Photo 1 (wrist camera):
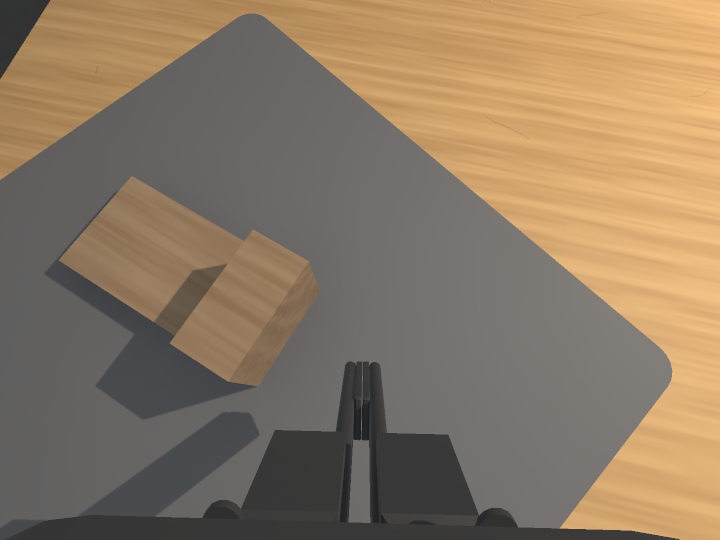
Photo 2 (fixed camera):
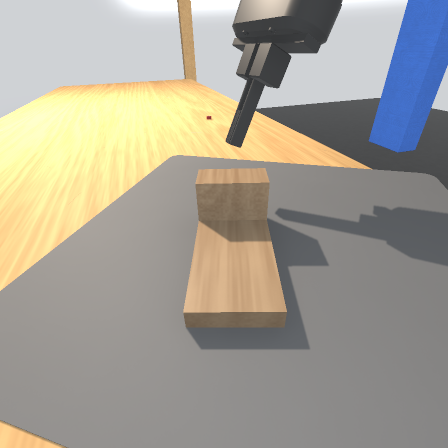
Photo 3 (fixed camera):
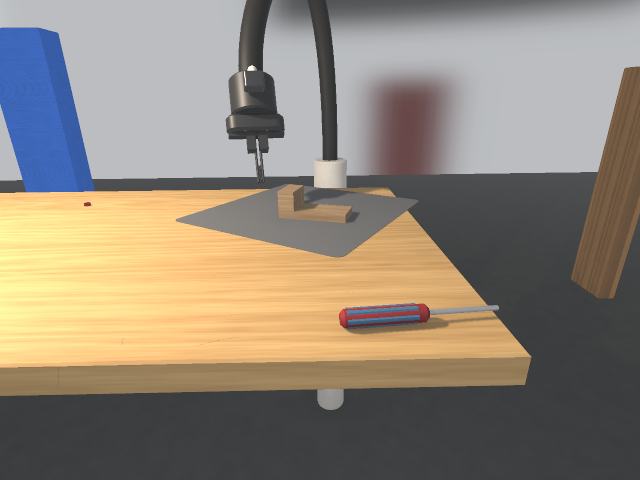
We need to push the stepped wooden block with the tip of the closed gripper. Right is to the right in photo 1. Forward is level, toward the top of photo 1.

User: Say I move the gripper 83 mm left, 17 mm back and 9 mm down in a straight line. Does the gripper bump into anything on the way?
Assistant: No
